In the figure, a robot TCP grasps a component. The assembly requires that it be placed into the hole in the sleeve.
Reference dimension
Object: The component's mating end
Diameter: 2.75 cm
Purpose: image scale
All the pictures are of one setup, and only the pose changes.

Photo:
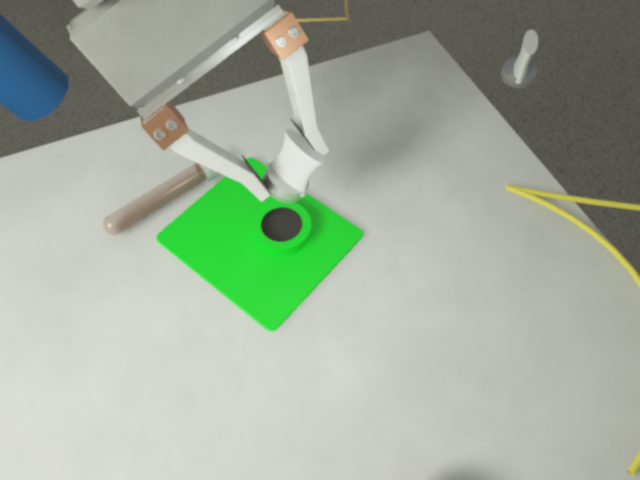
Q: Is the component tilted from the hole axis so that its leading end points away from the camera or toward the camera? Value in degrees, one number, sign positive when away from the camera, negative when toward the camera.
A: -6.2
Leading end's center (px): [282, 187]
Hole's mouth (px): [281, 224]
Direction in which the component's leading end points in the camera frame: [-0.41, 0.61, 0.68]

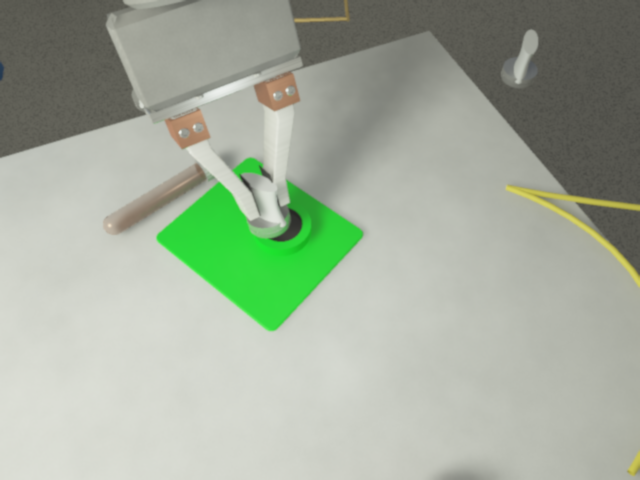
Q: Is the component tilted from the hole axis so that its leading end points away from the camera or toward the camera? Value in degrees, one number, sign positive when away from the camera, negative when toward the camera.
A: -13.9
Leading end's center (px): [270, 224]
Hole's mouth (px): [281, 224]
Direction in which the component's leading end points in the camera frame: [0.14, 0.70, 0.70]

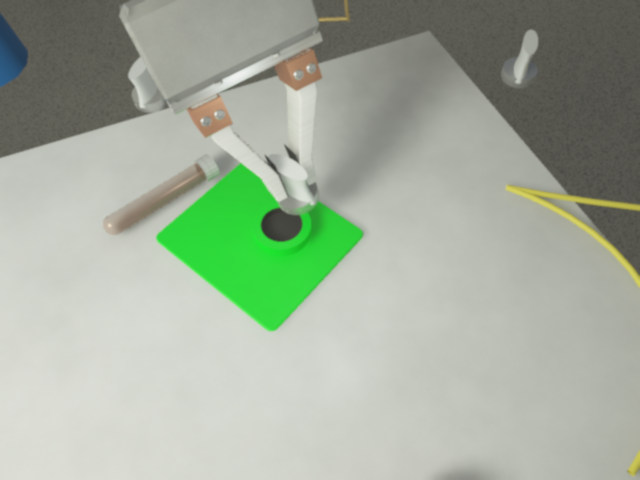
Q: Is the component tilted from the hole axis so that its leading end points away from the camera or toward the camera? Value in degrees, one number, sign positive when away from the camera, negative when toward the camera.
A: 4.0
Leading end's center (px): [298, 197]
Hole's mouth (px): [281, 224]
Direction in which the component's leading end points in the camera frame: [0.16, 0.45, 0.88]
